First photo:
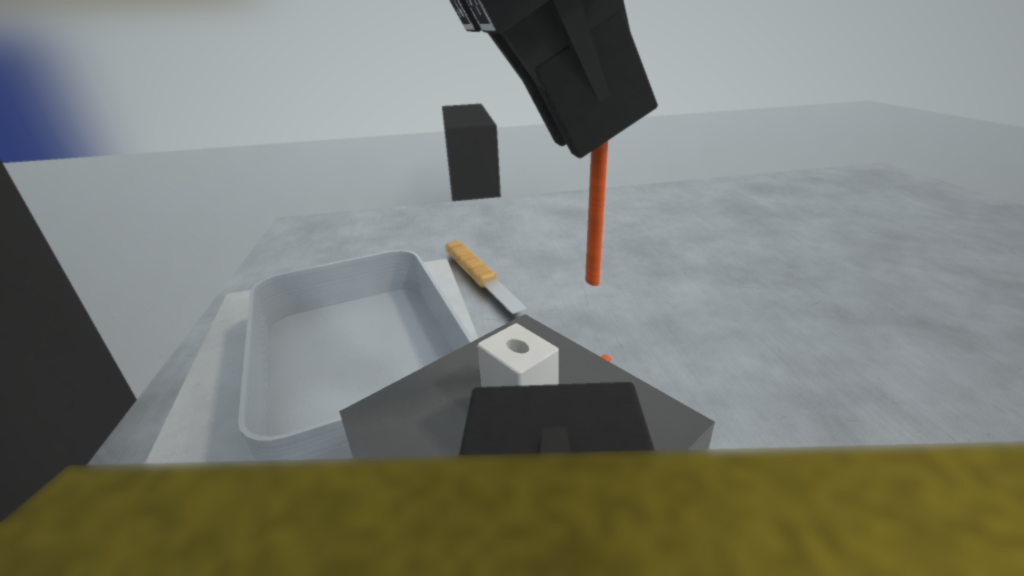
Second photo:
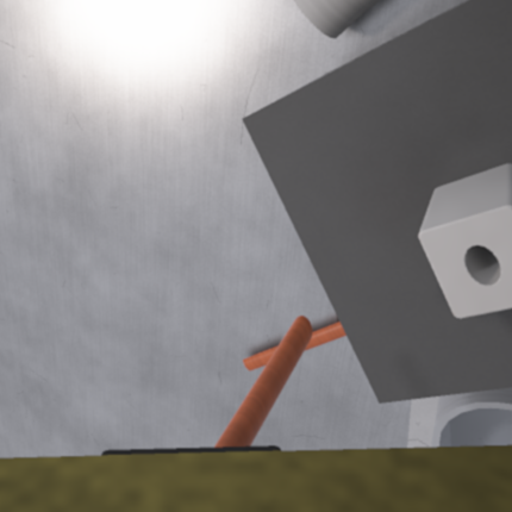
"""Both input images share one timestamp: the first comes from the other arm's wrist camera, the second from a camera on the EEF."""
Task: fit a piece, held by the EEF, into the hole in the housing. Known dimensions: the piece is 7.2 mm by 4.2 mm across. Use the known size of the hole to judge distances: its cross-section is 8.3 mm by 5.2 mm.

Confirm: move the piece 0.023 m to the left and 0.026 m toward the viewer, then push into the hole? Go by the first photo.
Not yet. Swing the piece's back end 2° toward the viewer, pivoting on its tip. Roll it 27° anticlockwise, as seen from its back end. Then make that move, and slide it straight in.
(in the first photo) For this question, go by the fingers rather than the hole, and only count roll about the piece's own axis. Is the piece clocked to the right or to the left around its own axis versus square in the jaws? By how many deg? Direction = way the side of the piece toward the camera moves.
0°
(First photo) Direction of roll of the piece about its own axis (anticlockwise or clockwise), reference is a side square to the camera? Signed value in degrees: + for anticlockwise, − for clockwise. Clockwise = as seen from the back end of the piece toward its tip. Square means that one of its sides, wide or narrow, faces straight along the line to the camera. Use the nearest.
24
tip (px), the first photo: (592,281)
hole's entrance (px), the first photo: (517,345)
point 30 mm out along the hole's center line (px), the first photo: (513,253)
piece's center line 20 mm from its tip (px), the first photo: (595,223)
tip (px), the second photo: (302,330)
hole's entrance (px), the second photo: (482,265)
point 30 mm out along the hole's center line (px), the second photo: (474,350)
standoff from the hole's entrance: 0.007 m
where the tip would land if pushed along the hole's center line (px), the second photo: (312,313)
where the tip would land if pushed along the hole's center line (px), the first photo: (591,300)
